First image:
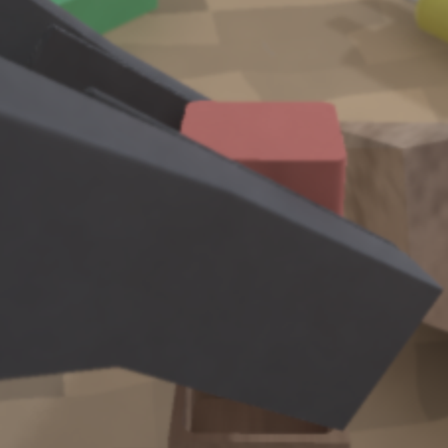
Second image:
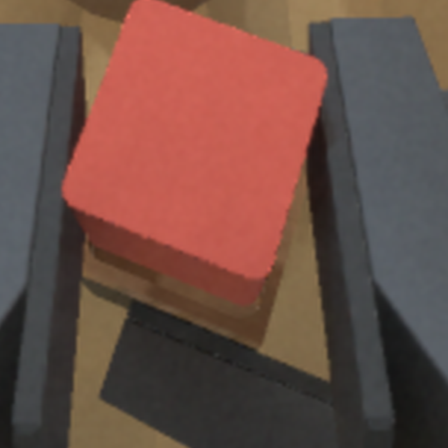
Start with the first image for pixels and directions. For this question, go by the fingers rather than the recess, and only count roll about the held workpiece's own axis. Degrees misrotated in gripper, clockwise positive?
+21°
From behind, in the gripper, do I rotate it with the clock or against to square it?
against
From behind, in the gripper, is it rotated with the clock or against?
with
